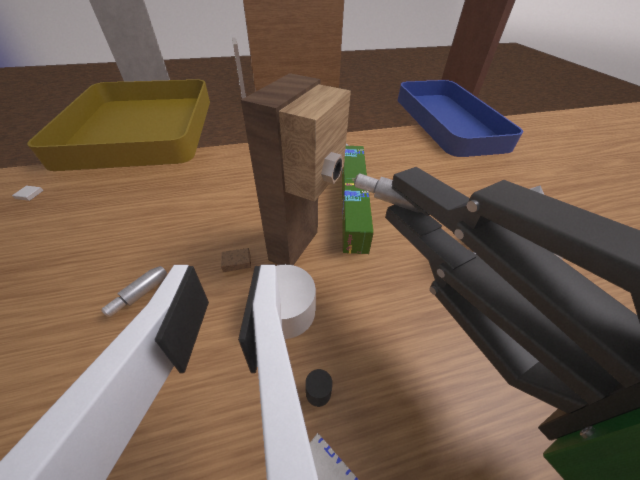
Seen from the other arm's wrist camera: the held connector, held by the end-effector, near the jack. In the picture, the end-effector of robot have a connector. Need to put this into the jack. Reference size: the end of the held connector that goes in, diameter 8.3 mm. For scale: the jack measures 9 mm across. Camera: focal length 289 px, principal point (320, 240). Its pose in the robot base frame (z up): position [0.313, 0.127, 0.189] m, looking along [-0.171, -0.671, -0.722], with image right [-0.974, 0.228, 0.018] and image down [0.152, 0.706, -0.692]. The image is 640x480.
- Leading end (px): (355, 179)
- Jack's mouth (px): (337, 169)
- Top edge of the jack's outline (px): (339, 162)
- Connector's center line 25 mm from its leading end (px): (396, 193)
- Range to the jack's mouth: 17.9 cm
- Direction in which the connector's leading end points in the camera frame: [-0.89, -0.36, 0.27]
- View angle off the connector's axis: 77 degrees
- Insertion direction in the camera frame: [-0.89, -0.33, 0.30]
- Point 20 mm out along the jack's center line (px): (369, 178)
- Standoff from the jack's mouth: 12.3 mm
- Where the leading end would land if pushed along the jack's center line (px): (336, 174)
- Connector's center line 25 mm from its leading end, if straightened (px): (396, 191)
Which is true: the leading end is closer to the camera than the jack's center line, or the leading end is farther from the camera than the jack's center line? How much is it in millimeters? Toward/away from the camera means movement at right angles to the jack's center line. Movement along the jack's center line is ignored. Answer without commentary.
Farther, 1.4 mm
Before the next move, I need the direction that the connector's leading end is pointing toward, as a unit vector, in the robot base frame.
[0.77, -0.64, 0.04]
